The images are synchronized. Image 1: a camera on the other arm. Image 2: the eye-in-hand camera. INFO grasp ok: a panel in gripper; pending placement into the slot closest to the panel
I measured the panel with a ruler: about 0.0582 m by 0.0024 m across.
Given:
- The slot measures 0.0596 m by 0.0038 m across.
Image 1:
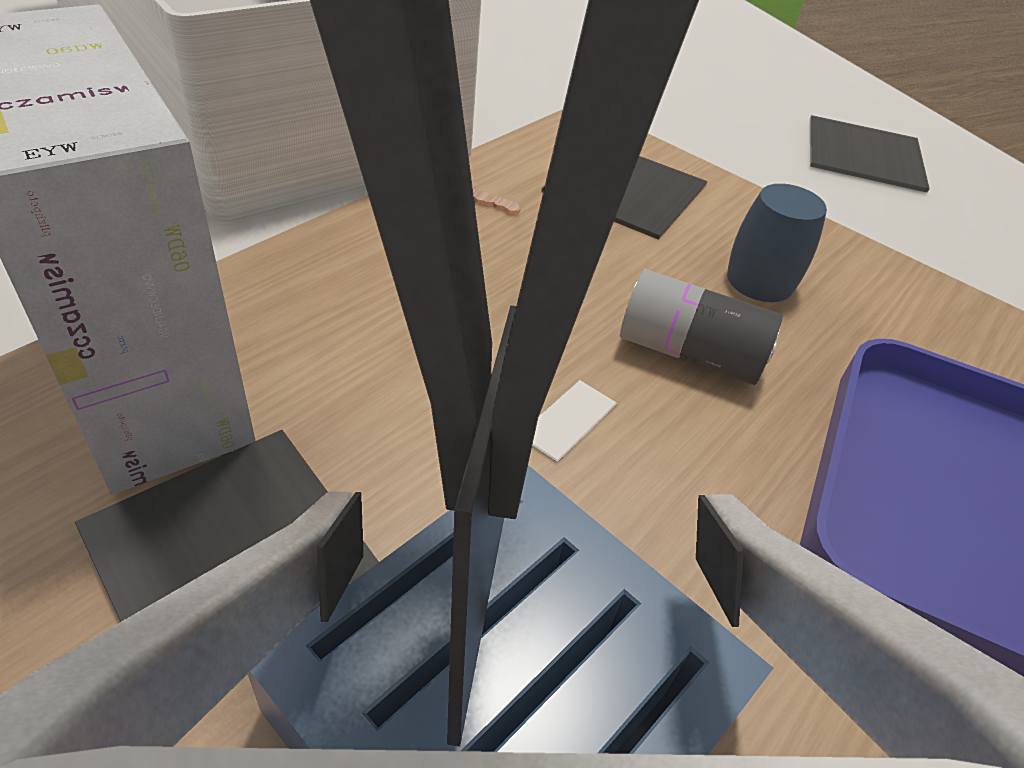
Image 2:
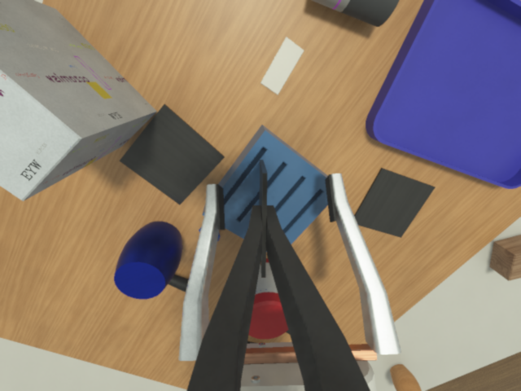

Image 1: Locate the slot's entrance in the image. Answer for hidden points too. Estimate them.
(480, 623)

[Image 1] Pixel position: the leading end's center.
(479, 614)

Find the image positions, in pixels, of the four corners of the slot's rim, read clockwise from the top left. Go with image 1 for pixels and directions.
(366, 712), (564, 540), (575, 550), (378, 726)

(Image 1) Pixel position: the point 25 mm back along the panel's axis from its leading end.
(485, 531)

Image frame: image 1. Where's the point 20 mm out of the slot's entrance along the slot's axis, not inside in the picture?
(487, 576)

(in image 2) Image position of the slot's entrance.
(260, 193)

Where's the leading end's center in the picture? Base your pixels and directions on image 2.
(260, 198)

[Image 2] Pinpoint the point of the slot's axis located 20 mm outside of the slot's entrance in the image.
(263, 205)

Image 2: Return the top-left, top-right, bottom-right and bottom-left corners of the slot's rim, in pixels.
(283, 162), (287, 164), (240, 222), (236, 219)

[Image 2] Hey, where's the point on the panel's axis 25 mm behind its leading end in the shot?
(262, 208)

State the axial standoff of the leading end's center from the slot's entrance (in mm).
6

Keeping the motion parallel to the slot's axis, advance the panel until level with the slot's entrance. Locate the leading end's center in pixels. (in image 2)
(260, 195)

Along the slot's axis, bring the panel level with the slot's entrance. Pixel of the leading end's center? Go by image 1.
(478, 628)

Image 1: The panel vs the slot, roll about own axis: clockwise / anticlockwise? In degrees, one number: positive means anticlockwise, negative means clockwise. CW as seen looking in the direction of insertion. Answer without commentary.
36.2

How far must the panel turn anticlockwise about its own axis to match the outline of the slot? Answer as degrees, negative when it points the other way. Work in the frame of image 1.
-36.2

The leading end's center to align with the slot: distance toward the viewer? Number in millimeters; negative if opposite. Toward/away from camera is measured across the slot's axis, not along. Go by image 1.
-1

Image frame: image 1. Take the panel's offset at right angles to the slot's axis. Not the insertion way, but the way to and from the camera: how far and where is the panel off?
1 mm too close to the camera

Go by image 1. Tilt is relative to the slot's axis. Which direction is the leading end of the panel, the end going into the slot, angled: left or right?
right

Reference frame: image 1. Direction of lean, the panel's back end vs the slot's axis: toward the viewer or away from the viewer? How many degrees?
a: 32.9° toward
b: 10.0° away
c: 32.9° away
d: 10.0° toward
b

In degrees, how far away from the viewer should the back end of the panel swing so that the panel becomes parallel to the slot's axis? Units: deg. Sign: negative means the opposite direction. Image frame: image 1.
-10.0

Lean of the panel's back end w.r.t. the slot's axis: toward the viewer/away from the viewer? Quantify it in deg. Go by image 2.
10.3° toward

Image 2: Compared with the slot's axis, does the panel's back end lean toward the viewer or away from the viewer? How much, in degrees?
10.3° toward

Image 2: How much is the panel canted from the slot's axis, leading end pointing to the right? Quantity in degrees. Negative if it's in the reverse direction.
1.2
